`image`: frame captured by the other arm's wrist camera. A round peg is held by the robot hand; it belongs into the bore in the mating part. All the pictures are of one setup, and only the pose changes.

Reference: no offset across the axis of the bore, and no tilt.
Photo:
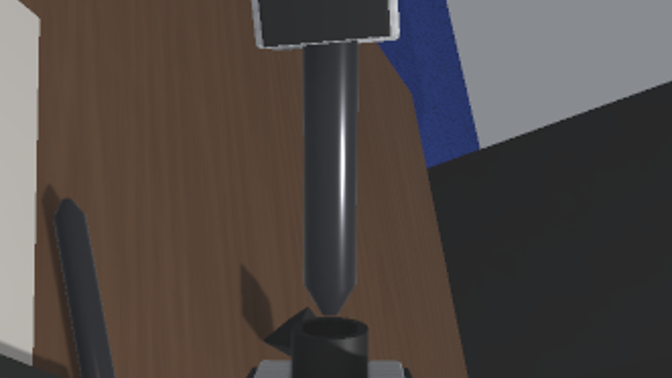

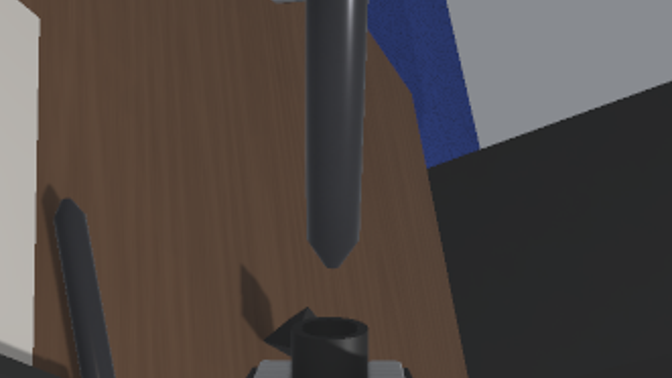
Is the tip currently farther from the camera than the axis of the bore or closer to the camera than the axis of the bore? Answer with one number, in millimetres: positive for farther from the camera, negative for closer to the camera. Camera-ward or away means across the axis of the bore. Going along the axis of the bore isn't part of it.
0
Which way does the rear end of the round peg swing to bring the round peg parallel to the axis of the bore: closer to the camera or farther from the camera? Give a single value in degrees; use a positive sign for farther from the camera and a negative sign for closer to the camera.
18
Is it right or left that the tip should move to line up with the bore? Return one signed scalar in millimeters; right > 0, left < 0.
0

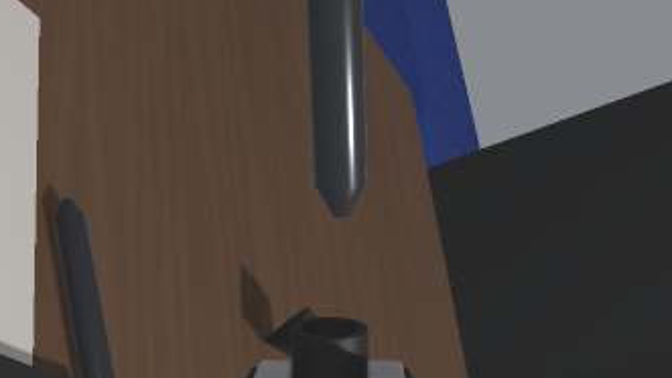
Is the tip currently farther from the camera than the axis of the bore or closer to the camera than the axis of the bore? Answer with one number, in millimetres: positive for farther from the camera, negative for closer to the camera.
-1
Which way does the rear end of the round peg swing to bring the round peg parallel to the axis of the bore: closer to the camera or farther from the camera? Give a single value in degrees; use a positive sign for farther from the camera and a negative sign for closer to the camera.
0
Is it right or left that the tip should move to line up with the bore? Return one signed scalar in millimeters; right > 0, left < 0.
-2

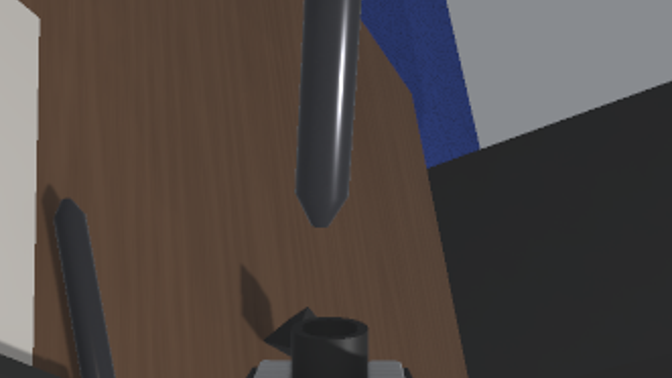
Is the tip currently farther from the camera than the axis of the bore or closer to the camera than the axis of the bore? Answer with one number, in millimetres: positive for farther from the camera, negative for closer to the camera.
-1
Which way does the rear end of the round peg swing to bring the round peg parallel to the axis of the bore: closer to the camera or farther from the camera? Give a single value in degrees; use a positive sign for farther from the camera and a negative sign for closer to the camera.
1
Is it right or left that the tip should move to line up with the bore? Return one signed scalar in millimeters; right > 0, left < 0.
2

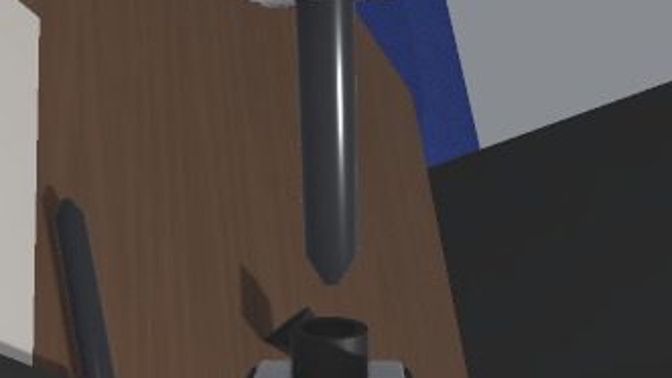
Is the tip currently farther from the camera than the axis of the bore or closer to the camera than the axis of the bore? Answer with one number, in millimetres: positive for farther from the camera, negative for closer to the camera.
-4
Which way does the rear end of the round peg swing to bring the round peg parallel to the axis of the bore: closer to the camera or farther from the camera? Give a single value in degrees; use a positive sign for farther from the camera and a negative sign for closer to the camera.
5
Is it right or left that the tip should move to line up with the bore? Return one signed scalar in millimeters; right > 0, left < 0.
0

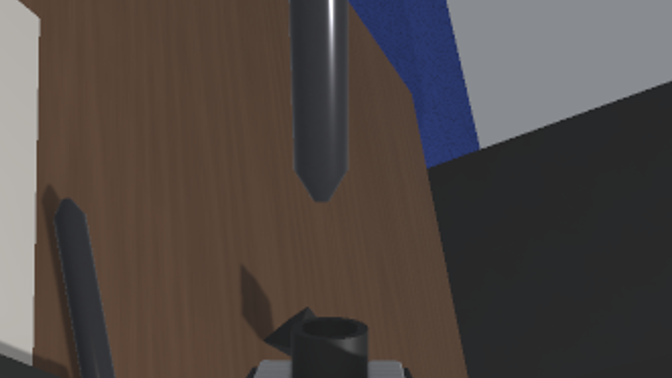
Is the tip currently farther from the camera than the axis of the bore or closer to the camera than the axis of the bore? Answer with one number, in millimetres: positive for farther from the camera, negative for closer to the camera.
0
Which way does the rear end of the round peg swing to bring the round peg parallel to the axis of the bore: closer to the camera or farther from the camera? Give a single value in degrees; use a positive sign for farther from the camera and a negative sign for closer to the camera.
10
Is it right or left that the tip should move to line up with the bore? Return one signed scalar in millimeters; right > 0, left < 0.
2

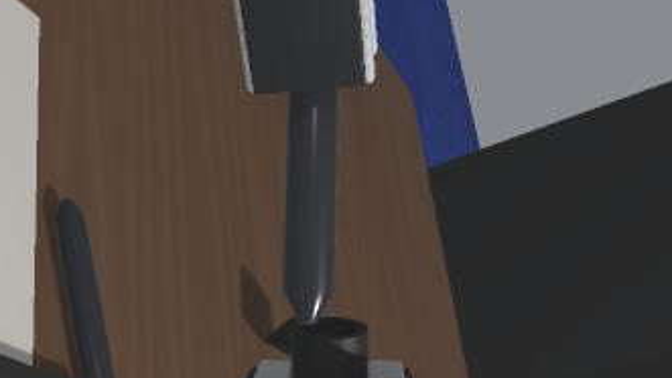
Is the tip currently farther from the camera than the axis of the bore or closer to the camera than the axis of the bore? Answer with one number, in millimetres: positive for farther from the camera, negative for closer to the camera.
-3
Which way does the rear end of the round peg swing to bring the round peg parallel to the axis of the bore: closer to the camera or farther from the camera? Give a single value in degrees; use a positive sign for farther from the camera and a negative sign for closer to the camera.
-23
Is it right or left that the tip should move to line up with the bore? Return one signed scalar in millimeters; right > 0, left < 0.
4

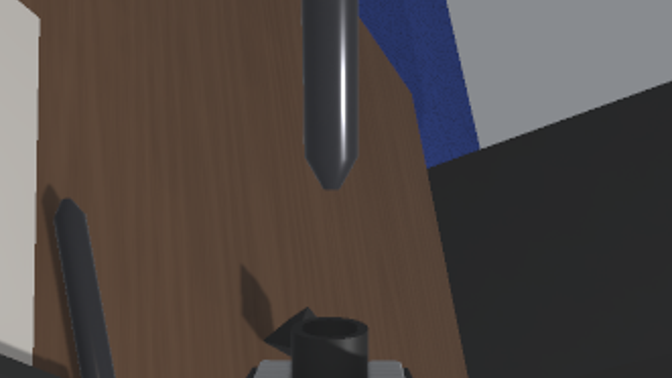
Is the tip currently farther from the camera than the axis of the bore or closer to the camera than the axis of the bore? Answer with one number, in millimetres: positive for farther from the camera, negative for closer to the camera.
0
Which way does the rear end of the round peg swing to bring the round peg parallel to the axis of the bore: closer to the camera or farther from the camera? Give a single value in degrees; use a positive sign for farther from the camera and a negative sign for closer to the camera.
0
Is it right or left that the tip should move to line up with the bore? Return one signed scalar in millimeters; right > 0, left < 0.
0
